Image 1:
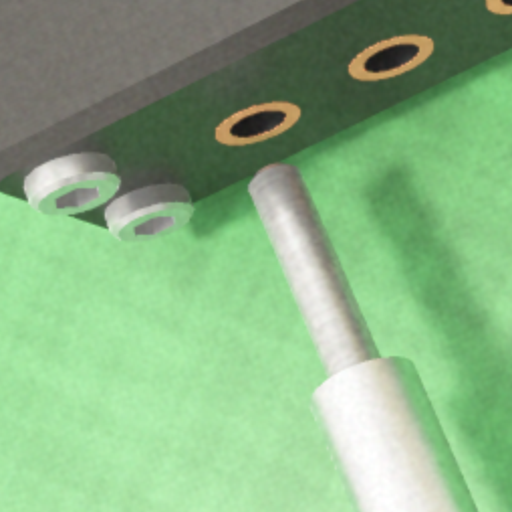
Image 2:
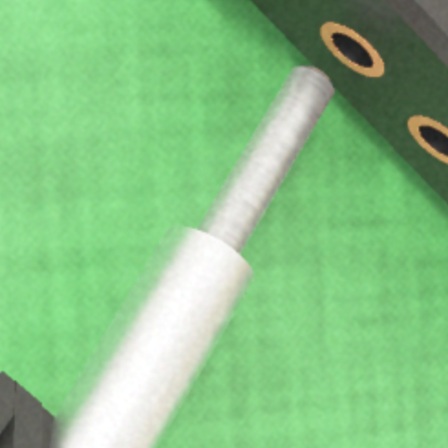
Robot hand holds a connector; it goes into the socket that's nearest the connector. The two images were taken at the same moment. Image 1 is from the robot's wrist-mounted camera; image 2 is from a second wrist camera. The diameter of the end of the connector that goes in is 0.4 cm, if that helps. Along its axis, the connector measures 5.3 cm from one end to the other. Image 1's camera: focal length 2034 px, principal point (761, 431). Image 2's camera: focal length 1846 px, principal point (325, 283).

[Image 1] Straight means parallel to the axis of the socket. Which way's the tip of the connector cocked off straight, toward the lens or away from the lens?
Away
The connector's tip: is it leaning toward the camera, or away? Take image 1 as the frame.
away
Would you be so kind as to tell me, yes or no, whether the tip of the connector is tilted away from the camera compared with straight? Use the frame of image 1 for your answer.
Yes
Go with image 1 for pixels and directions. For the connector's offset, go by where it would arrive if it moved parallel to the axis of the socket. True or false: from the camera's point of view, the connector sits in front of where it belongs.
False
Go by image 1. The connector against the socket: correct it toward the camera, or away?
toward the camera
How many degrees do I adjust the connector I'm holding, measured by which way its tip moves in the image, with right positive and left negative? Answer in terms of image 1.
3°
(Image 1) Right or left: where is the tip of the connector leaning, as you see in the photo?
left
